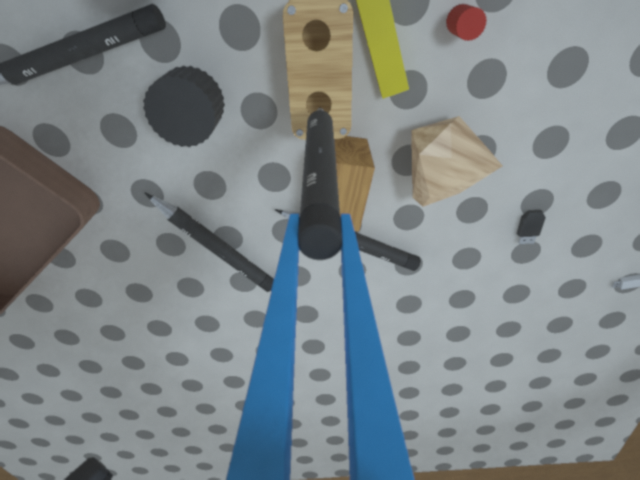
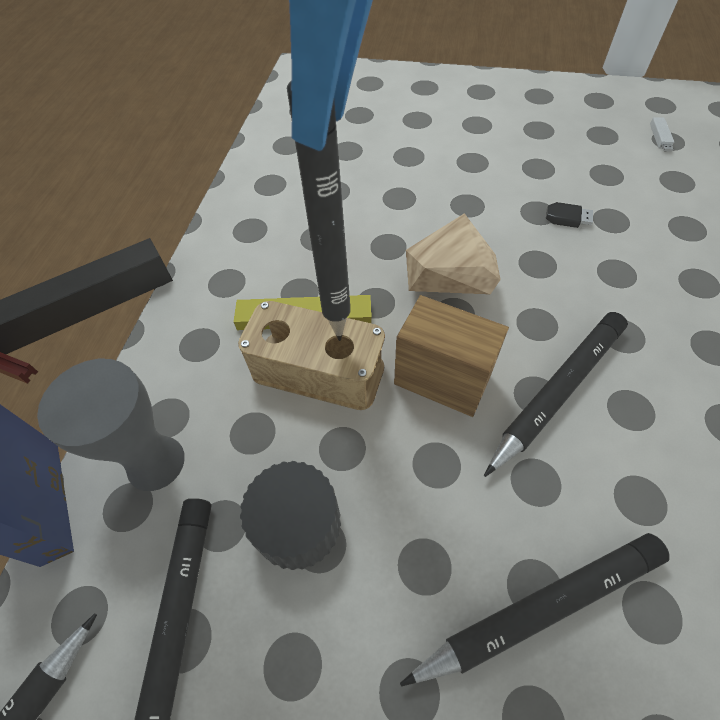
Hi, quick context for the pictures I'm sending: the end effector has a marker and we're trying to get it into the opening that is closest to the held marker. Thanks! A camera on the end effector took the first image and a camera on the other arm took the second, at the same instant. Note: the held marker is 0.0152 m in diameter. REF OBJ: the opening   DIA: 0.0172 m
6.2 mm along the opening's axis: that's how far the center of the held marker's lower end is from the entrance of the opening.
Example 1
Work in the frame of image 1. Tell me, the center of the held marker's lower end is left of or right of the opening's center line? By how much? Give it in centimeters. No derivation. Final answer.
right, 0.1 cm
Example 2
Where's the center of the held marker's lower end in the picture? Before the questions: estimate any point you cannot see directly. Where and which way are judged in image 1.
[319, 108]
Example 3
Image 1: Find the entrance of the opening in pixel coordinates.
[318, 104]
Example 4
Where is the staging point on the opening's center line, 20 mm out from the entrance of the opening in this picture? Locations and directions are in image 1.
[318, 114]
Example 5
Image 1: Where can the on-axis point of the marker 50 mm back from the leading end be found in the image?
[319, 137]
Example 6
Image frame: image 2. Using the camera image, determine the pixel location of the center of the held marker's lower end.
[339, 339]
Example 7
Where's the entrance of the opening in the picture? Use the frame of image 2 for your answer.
[339, 346]
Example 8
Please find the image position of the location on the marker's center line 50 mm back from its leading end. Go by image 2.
[332, 281]
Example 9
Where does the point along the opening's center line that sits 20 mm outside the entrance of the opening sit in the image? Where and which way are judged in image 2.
[336, 326]
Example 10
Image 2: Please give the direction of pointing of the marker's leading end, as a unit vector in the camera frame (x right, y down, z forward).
[0.03, 0.53, 0.84]
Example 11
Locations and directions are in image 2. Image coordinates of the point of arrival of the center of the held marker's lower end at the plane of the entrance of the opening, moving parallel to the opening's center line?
[340, 345]
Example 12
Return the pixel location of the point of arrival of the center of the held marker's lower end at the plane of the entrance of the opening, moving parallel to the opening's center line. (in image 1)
[319, 105]
